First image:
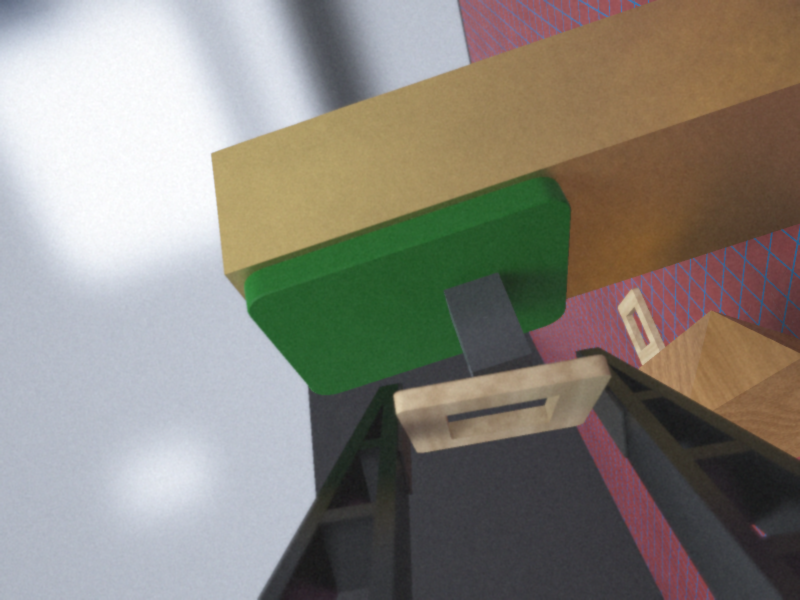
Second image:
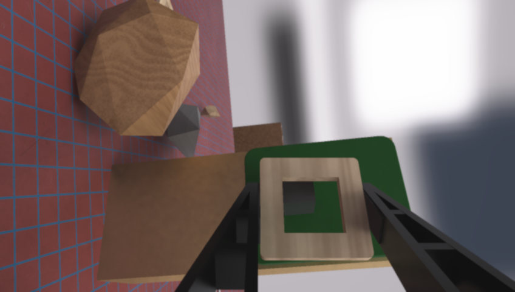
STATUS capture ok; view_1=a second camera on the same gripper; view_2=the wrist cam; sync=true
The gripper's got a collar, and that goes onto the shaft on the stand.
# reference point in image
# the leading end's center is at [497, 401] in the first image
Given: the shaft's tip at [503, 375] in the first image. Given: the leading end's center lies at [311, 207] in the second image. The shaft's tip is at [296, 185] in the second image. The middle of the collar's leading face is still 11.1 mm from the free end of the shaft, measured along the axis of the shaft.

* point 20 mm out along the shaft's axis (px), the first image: [532, 449]
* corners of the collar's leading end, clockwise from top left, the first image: [392, 391], [606, 352], [578, 408], [415, 437]
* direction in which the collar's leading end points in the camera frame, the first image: [-0.14, -0.89, 0.43]
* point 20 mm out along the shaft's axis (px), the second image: [296, 170]
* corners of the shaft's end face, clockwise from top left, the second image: [279, 171], [311, 168], [315, 200], [281, 203]
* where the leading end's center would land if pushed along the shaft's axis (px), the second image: [310, 213]
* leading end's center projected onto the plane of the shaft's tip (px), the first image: [481, 358]
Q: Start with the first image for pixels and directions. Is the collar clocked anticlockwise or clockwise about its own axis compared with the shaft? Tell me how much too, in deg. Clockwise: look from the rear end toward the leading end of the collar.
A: clockwise, 2.7°
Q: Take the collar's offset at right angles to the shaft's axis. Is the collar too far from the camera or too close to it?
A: Too close to the camera, by 13.7 mm.
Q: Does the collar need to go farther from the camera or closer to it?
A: Farther from the camera, by 13.7 mm.
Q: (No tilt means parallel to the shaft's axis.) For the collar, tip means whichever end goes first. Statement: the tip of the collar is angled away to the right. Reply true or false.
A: true
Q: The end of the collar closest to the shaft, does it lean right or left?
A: It leans right.
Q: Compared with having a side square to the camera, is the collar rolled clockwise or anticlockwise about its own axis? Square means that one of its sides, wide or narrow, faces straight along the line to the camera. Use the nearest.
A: clockwise
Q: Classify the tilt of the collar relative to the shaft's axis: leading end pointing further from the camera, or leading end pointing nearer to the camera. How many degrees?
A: nearer, 6.1°
